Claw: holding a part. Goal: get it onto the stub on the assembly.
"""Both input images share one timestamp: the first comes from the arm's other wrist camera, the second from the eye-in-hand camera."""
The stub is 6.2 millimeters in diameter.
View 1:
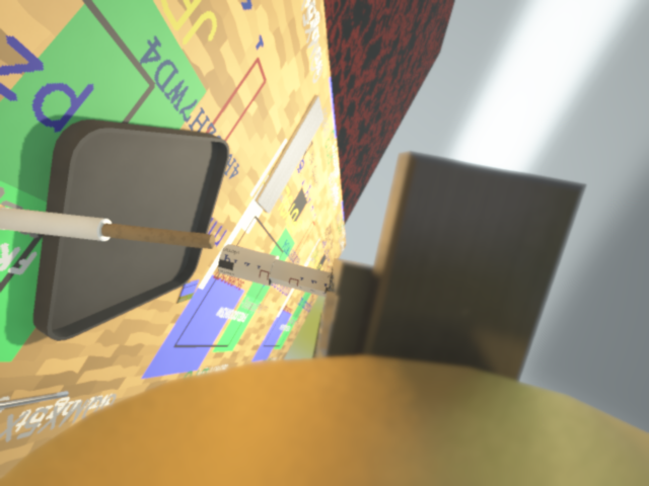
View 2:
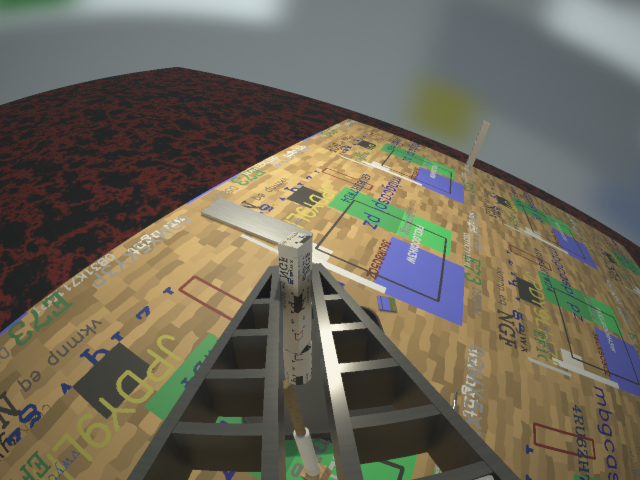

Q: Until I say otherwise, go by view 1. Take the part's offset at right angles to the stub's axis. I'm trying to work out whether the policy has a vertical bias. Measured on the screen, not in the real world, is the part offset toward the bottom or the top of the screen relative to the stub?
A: Bottom
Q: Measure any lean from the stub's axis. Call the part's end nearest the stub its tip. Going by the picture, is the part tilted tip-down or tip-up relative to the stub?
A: tip-up
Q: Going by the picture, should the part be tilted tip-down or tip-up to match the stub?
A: tip-down
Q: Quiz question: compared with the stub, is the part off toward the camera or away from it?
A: Away from it
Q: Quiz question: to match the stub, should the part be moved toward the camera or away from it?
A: Toward it
